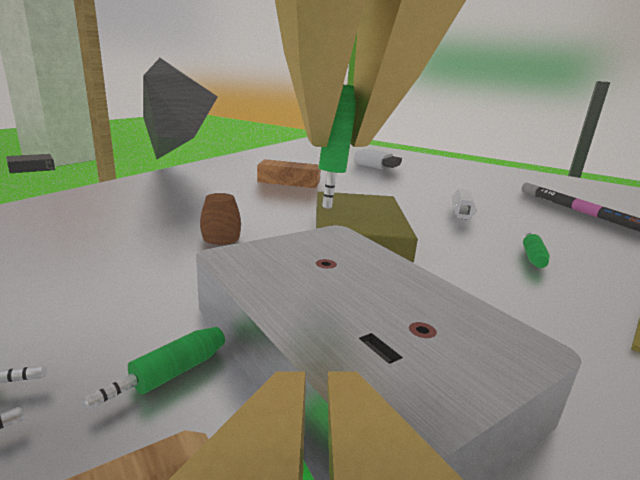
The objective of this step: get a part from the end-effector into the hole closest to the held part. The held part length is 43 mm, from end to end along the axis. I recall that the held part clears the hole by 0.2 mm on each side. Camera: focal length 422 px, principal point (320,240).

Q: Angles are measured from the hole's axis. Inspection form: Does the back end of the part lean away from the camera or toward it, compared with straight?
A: The back end leans 3° away from the camera.
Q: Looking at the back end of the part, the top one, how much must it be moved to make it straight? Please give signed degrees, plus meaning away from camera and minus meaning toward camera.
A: -3°
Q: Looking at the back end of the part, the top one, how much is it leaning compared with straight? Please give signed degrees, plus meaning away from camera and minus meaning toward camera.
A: +3°
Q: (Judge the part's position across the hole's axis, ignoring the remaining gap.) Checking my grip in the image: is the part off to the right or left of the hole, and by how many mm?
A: Left, 1 mm
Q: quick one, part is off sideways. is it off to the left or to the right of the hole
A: to the left
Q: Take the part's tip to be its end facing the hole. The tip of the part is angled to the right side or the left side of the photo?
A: It is angled to the left side.
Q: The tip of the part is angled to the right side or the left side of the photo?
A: It is angled to the left side.
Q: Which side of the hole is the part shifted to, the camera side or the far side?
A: The far side, 6 mm.
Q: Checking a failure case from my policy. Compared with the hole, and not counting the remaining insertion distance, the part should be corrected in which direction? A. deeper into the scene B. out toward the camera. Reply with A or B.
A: B
